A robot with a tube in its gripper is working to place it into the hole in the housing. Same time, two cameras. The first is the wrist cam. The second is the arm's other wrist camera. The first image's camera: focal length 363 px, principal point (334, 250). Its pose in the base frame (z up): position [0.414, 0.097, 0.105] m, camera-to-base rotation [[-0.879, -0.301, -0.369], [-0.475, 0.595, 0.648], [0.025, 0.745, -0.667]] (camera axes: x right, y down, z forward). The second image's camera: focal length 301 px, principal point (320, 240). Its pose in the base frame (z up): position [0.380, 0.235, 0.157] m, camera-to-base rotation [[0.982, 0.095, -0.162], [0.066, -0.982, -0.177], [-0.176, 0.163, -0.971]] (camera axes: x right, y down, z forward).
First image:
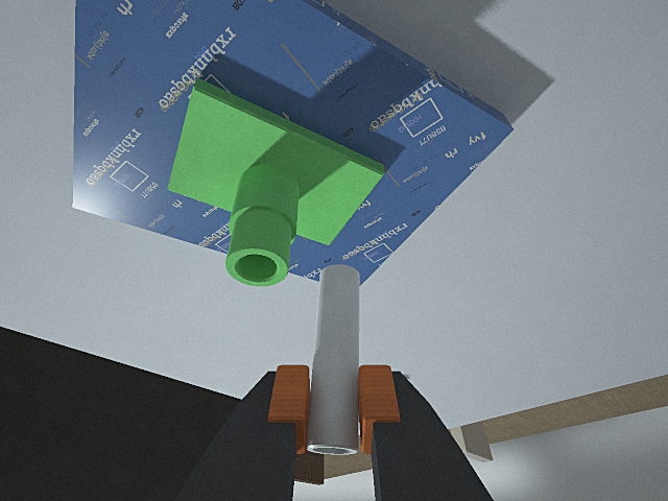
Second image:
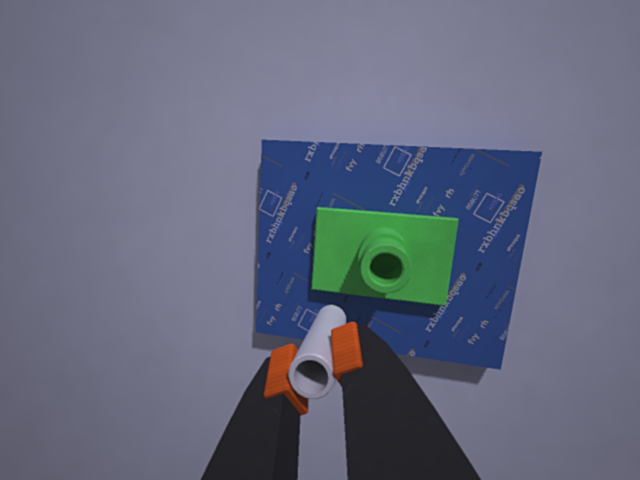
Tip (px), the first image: (339, 275)
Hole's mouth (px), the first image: (257, 268)
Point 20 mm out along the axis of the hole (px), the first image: (250, 316)
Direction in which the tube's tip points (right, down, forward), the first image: [0.05, -0.80, 0.59]
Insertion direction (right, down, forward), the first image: [-0.02, -0.75, 0.67]
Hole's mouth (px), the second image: (385, 269)
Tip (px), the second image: (331, 319)
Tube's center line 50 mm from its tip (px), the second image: (311, 375)
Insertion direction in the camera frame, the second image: [0.18, -0.16, 0.97]
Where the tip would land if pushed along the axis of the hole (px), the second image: (334, 309)
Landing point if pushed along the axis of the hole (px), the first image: (338, 250)
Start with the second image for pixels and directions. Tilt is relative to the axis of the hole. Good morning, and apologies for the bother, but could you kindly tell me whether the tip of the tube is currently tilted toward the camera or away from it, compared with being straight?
Away
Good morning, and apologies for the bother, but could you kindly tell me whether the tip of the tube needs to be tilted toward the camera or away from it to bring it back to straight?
Toward
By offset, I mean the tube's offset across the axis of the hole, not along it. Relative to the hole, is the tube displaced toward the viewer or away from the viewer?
Away from the viewer
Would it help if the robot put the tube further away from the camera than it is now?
No
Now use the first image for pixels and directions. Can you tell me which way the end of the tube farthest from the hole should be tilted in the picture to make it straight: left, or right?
Right
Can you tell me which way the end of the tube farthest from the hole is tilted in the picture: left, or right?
Left
